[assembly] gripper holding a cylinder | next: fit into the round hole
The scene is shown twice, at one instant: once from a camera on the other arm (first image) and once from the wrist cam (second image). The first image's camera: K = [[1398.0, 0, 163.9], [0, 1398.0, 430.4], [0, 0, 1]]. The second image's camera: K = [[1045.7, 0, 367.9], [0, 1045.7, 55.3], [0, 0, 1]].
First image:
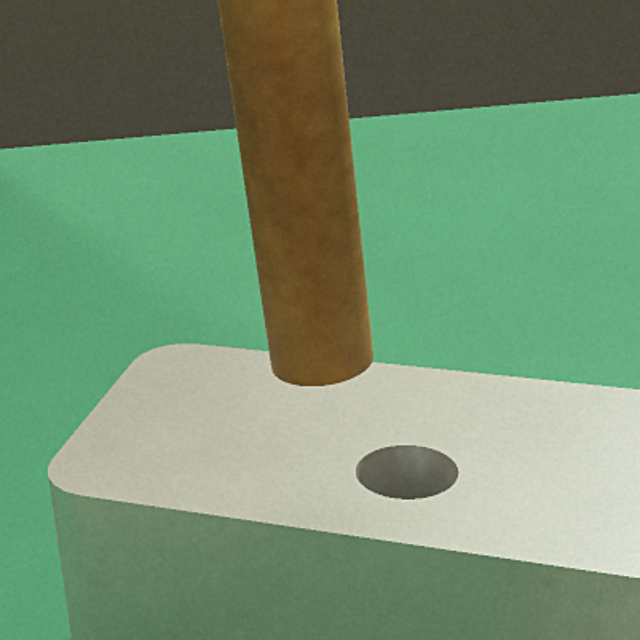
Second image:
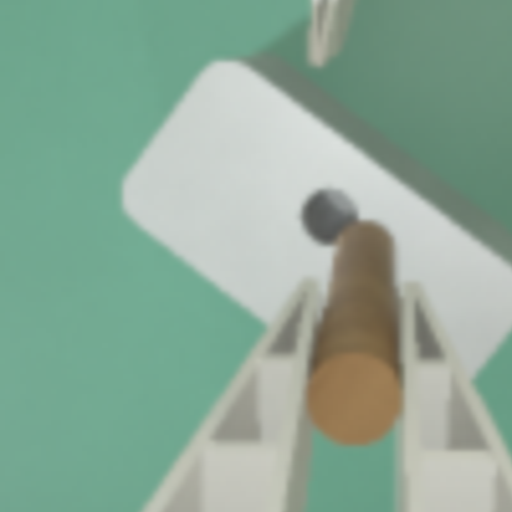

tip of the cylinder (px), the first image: (322, 361)
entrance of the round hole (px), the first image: (406, 471)
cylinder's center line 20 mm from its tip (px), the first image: (303, 208)
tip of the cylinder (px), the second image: (366, 250)
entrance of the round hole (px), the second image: (329, 216)
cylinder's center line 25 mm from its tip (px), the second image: (363, 285)
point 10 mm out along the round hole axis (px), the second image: (323, 226)
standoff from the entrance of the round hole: 16.3 mm
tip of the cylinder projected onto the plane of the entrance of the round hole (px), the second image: (373, 232)
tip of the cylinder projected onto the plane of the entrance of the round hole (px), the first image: (324, 474)

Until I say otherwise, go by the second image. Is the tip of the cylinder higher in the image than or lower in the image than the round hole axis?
lower

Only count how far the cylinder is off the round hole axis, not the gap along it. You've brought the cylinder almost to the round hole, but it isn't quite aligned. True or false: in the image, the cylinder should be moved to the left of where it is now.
True

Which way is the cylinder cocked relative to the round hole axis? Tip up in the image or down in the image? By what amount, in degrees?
1° up

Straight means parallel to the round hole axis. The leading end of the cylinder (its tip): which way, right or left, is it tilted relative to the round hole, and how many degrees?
Left, 5°

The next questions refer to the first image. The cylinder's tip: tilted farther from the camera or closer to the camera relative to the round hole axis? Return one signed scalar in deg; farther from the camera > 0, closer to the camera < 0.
1
